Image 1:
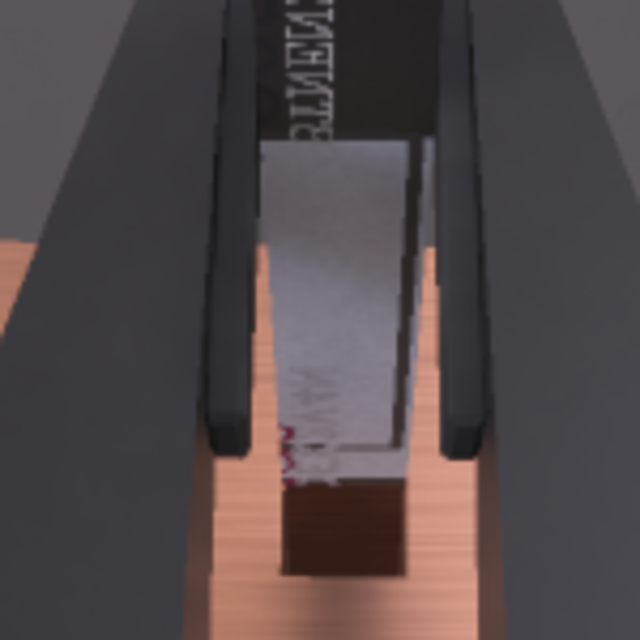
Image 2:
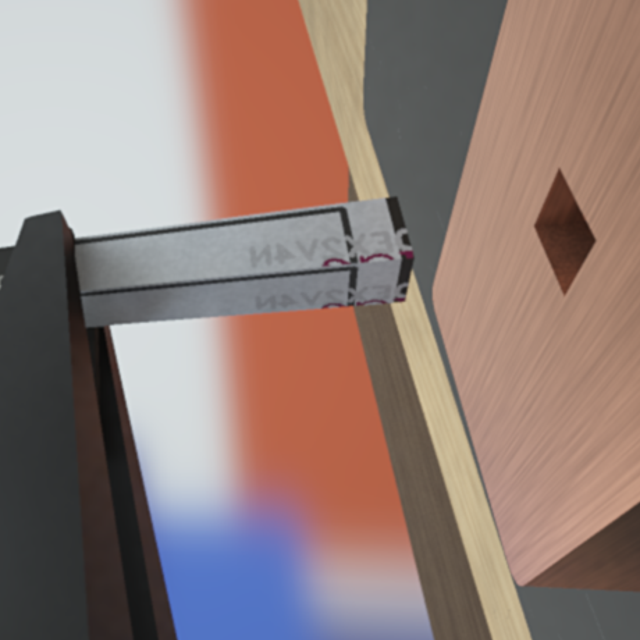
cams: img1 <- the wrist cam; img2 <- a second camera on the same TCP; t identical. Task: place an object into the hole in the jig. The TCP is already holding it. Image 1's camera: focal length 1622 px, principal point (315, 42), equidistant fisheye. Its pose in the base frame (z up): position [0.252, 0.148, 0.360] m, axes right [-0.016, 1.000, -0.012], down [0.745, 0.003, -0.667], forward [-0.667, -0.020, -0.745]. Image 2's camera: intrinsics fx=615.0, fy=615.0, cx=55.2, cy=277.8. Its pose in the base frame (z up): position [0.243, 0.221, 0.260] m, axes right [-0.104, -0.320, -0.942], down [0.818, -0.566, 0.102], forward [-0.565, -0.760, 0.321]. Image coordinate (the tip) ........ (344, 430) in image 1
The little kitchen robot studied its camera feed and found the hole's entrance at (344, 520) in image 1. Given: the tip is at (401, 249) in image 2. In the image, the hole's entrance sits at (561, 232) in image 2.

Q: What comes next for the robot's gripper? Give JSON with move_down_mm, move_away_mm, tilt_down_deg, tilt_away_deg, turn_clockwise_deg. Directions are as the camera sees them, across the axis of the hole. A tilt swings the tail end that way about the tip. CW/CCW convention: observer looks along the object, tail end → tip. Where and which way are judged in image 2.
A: {"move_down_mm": 0.0, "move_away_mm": 0.0, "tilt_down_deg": 0, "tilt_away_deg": 0, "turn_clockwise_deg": 0}
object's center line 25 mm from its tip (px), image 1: (346, 258)
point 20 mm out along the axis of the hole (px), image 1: (345, 414)
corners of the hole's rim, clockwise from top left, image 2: (559, 166), (596, 240), (564, 296), (533, 226)
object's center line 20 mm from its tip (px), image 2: (240, 266)
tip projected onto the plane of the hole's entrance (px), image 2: (561, 233)
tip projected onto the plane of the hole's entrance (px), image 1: (344, 520)
